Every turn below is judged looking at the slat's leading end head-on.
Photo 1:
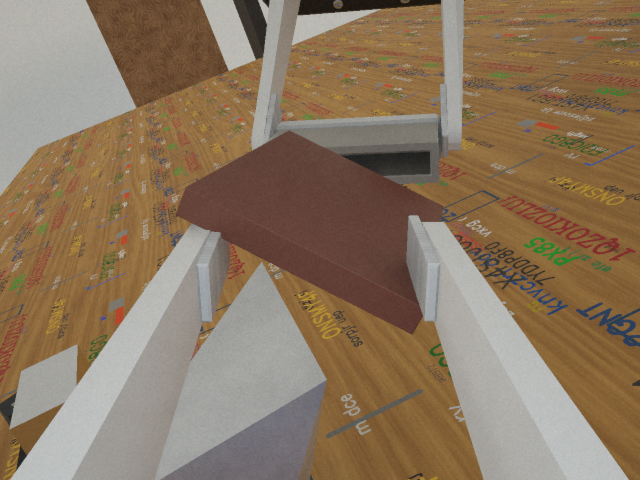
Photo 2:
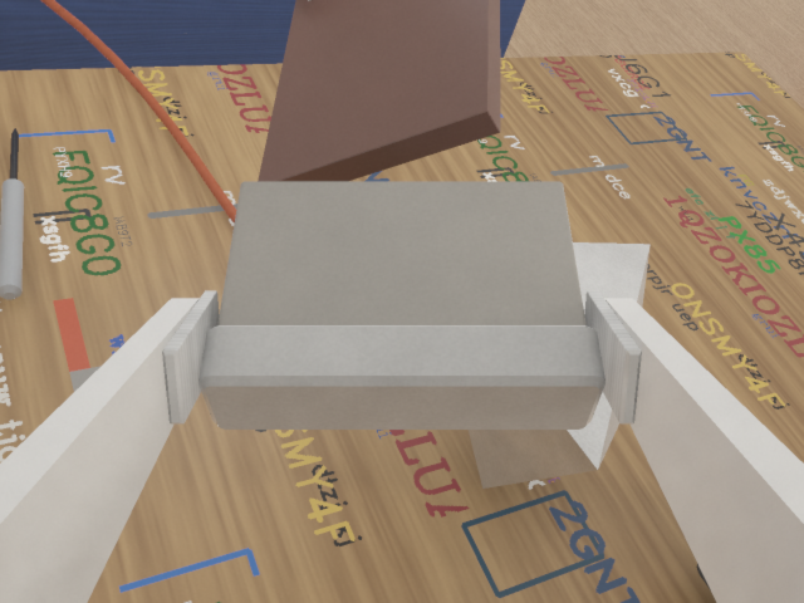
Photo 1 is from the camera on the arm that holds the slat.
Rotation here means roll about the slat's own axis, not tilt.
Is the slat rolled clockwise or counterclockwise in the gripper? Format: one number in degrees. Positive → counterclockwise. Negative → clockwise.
24

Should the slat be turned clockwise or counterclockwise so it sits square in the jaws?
clockwise
